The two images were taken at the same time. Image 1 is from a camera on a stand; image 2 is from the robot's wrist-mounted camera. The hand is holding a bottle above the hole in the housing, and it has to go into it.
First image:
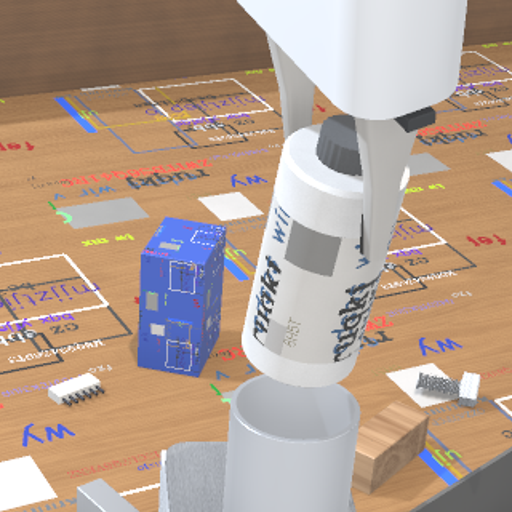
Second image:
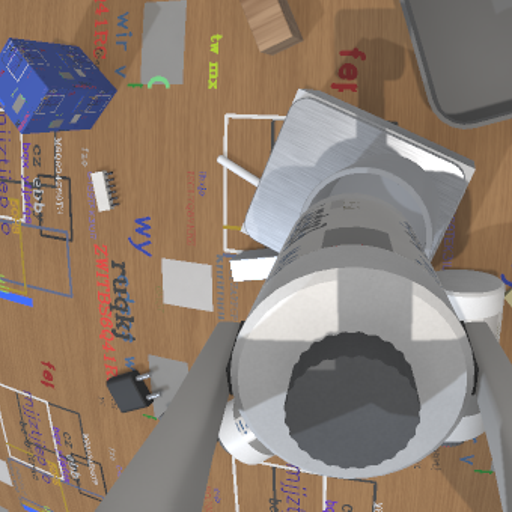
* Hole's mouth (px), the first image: (295, 405)
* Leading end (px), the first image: (298, 350)
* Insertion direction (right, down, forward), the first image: [-0.09, 0.84, 0.54]
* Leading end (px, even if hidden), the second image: (352, 258)
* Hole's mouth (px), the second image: (363, 235)
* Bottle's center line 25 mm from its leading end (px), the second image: (352, 277)
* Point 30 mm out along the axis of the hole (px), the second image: (350, 251)
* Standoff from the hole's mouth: 32 mm
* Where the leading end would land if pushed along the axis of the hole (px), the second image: (366, 240)
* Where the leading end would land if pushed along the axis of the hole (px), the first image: (292, 408)
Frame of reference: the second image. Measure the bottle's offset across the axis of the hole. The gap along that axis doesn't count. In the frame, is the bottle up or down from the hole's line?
It's down from the line in the frame.
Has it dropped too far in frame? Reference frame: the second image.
Yes
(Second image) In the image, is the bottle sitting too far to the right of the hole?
Yes
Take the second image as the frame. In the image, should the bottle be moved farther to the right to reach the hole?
No
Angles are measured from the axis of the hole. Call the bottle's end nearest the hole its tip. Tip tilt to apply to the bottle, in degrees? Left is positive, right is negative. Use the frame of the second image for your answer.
-11°
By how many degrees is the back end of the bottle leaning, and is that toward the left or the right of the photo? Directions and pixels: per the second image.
11°, toward the right.
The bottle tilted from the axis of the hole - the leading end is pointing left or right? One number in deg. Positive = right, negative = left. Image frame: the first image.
-7
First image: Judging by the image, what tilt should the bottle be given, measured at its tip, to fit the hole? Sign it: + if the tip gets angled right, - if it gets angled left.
7°
